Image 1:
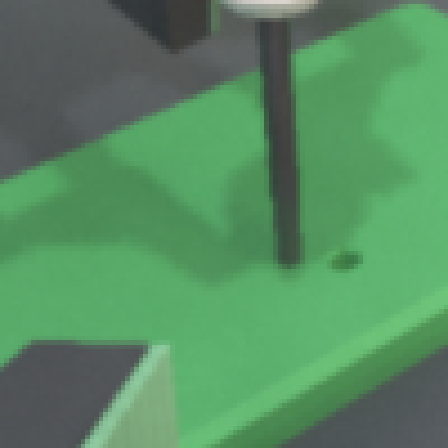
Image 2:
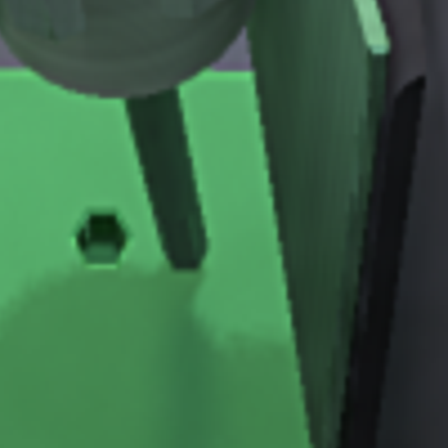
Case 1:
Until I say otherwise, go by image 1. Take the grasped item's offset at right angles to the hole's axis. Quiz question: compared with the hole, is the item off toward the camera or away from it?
Toward it
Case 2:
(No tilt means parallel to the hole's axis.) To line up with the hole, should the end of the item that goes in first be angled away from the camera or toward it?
away
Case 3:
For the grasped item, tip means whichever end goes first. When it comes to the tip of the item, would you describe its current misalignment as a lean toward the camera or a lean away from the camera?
Toward
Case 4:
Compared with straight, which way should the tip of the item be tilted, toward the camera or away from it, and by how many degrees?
Away from the camera, 2°
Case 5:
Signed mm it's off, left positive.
6.9 mm
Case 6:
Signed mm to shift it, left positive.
-6.9 mm
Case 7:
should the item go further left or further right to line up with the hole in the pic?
further right
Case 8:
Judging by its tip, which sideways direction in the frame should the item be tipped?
Right
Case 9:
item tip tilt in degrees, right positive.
-5
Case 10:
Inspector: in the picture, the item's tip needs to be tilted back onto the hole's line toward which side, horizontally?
Right
